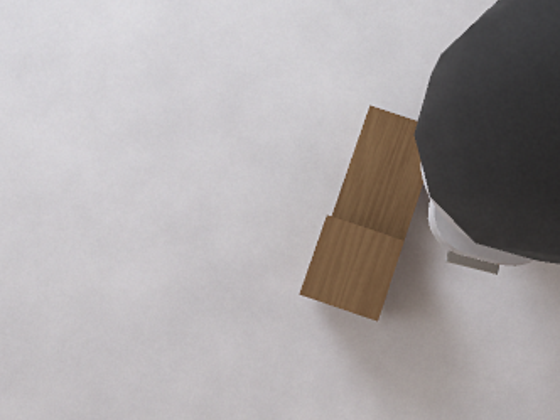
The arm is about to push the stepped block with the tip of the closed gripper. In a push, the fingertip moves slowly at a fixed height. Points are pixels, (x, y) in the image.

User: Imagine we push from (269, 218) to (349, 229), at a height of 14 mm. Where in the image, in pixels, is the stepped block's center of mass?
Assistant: (366, 232)

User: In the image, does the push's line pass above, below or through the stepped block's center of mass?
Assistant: Through it

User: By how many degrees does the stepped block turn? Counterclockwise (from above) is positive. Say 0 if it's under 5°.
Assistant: 0
